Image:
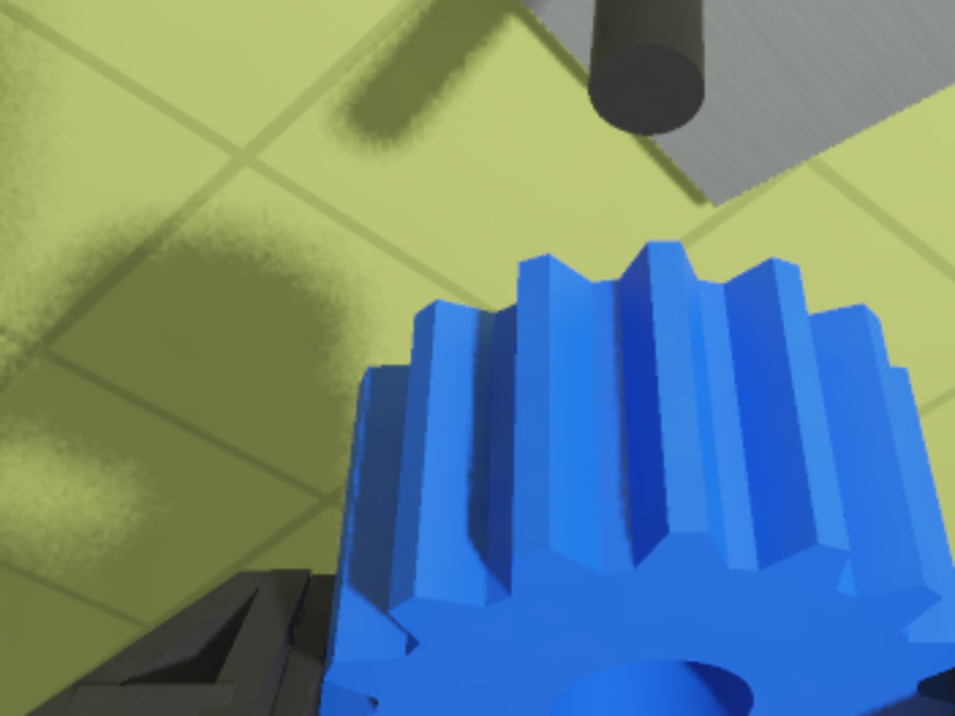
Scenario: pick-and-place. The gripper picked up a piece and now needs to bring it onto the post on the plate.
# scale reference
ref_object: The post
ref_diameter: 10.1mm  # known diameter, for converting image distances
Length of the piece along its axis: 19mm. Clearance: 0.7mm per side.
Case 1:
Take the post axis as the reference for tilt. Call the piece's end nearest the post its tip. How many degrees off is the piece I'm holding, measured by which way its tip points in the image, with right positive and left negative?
-4°
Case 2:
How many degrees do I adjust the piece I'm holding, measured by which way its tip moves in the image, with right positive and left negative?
4°
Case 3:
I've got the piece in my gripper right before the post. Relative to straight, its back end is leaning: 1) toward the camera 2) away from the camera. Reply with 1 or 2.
2
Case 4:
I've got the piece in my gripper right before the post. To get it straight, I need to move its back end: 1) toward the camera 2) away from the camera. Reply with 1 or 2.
1
